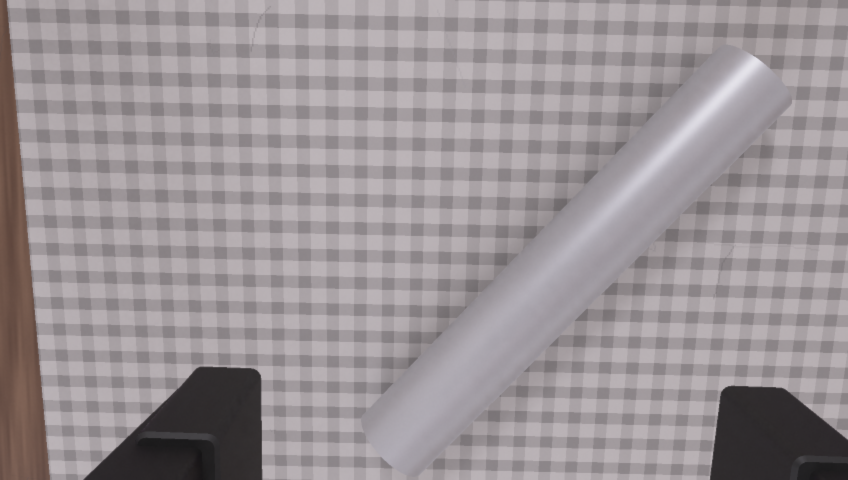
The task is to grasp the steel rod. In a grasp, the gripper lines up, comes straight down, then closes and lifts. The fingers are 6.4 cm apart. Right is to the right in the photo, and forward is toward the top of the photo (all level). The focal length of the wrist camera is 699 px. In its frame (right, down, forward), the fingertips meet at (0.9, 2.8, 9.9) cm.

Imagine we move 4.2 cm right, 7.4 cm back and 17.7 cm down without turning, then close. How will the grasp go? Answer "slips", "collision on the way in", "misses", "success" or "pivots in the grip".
collision on the way in

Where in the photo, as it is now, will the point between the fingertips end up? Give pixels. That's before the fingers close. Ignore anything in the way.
(550, 401)

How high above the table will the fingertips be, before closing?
1.5 cm

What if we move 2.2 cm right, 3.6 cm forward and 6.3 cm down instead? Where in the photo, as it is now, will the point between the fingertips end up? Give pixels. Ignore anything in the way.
(567, 150)

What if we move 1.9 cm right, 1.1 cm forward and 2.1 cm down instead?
(592, 321)

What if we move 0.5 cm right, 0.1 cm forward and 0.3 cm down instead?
(523, 420)

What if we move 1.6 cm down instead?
(479, 392)

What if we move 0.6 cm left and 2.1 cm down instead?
(442, 380)

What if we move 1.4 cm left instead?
(391, 438)
